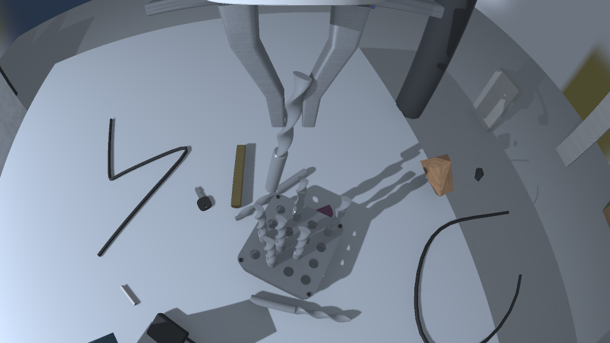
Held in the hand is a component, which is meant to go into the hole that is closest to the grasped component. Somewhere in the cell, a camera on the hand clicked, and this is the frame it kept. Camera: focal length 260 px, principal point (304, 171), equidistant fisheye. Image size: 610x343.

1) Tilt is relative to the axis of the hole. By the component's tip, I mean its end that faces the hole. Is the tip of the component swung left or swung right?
It's swung left.

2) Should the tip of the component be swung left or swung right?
It should be swung right.

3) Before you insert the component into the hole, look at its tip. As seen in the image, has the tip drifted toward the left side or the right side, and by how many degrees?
The left side, 8 degrees
